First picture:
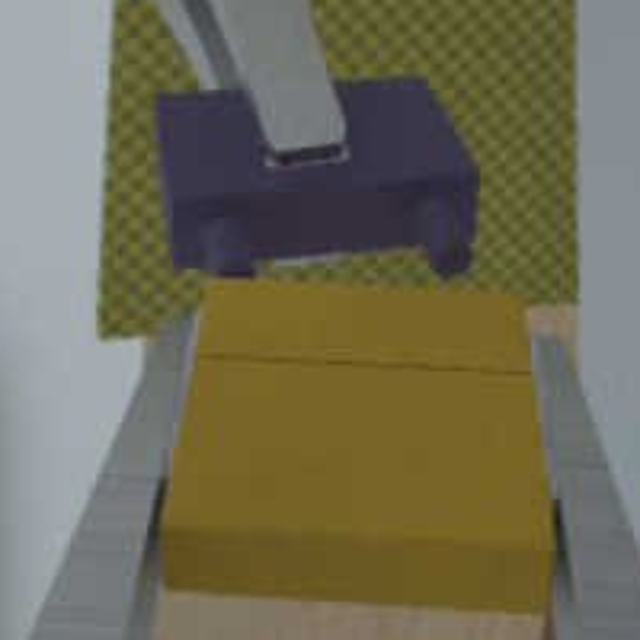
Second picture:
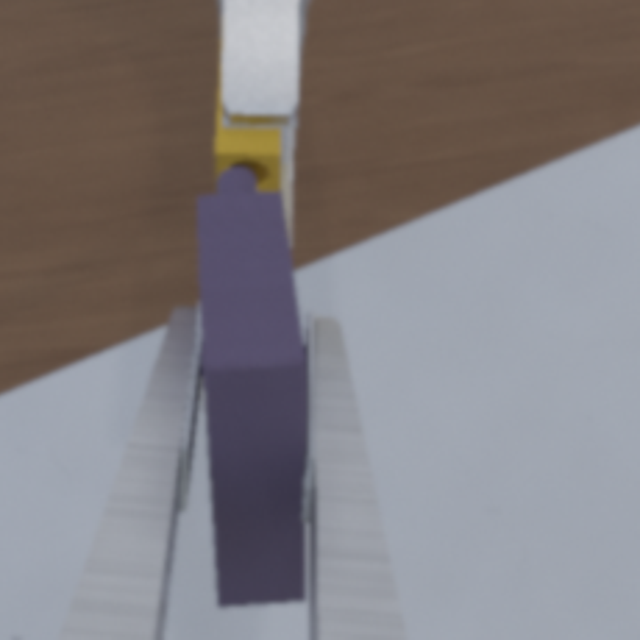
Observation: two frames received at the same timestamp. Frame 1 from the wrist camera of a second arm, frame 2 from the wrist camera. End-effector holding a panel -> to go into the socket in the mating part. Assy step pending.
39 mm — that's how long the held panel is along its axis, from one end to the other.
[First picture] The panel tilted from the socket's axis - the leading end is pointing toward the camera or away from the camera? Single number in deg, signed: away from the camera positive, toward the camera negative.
-5
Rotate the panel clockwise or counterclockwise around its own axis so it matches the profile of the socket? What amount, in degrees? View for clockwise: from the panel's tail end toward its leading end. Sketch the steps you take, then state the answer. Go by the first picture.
Across its leading end, its midline runs from (213, 287) to (474, 261)
Matched to the socket, that would run from (213, 289) to (474, 259)
So it's rolled about 1° counterclockwise
Answer: Clockwise, 1 degree
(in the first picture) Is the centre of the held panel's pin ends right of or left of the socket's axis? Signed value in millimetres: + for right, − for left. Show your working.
Leading end at (346, 273), socket at (363, 315)
Gap along the axis ≈ 5.6 mm
Pushed straight in, it lands at (344, 306)
Its miss has a component of 18.9 px left
Scale that way ≈ 8.73 px/mm
Offset = 18.9 / 8.73 = 2.2 mm
Answer: -2.2
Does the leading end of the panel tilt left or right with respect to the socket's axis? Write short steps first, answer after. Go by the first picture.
Leading end at (346, 273)
20 mm back along its center line: (314, 184)
If it were straight, that would be at (351, 172)
The difference has a component of 37.1 px left
At about 7.5 px/mm, that's 37.1 / 7.5 = 4.9 mm
Its tail end leans asin(4.9 / 20) = 14° that way, so its leading end points right
Answer: Right
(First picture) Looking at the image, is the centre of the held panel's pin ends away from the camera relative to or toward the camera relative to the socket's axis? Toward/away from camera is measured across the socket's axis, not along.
Toward
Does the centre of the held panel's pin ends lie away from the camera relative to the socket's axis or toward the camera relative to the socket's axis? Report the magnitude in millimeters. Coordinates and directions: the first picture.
Toward, 1.2 mm
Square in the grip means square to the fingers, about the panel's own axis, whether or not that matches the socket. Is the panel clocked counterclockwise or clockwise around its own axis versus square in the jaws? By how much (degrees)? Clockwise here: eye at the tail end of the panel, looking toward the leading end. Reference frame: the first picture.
Counterclockwise, 4 degrees
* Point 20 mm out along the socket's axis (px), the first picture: (367, 206)
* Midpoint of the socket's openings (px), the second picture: (248, 230)
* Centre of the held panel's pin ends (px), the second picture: (239, 254)
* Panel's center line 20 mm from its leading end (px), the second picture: (247, 362)
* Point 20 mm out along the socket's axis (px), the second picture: (245, 355)
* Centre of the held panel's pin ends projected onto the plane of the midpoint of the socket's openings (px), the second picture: (240, 221)
